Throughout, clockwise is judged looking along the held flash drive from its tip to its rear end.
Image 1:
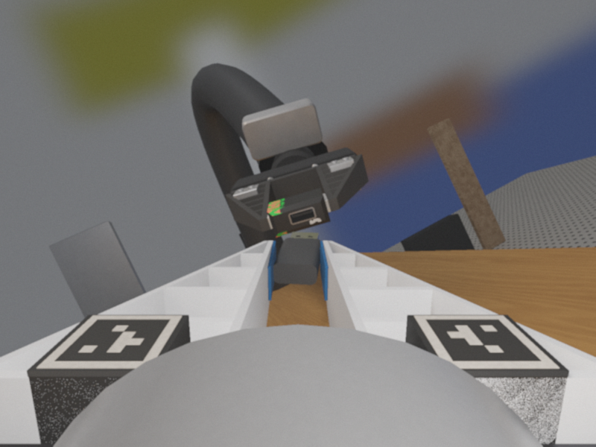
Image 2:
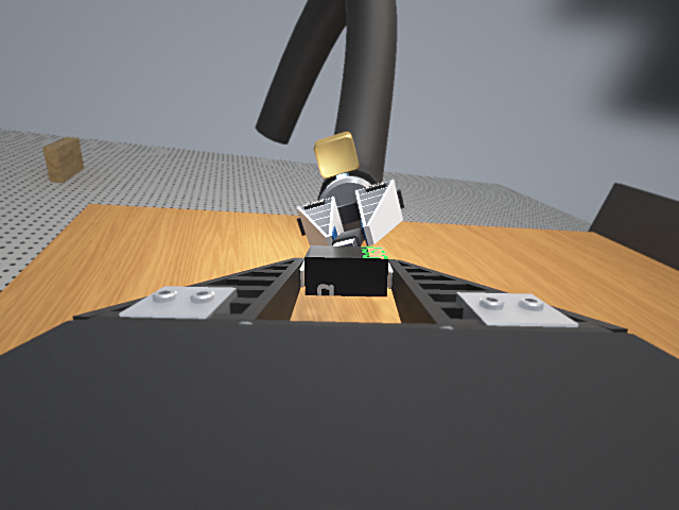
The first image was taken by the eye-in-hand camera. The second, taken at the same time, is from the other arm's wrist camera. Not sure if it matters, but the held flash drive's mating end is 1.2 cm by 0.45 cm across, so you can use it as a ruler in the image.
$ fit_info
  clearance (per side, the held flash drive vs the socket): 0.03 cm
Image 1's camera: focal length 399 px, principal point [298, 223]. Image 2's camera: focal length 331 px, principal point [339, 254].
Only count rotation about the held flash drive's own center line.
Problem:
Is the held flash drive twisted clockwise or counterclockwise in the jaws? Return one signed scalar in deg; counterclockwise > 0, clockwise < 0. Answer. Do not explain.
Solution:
0
